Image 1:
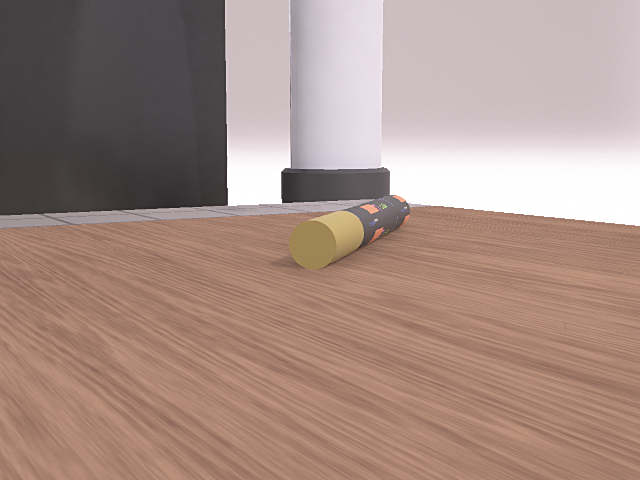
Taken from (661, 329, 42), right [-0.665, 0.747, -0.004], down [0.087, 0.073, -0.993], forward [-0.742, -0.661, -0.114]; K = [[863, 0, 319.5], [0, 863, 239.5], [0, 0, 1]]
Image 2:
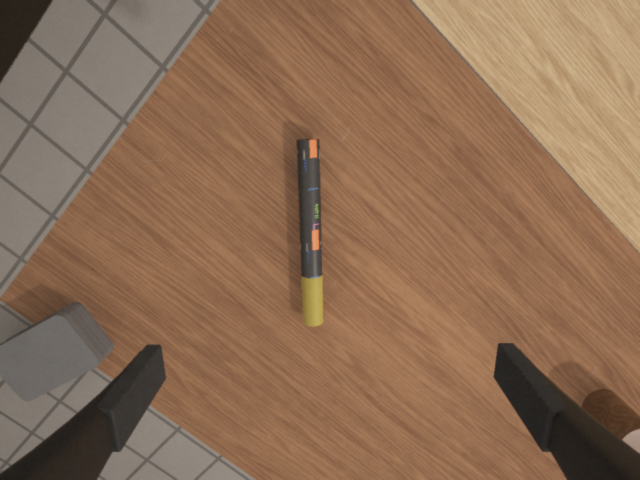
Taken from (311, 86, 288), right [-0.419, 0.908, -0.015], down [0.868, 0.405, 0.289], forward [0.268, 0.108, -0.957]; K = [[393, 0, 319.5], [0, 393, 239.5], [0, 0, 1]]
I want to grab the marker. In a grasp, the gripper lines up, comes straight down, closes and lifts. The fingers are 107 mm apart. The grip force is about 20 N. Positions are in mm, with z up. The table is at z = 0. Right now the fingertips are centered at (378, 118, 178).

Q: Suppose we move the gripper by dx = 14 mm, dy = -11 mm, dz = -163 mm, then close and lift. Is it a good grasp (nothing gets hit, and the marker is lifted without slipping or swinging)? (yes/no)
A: no

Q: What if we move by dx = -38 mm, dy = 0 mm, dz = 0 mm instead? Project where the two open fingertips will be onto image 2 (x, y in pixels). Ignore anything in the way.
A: (204, 260) and (565, 257)

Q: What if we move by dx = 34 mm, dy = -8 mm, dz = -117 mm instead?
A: (208, 290) and (378, 288)

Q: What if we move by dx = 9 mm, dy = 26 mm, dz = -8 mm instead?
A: (234, 395) and (534, 394)
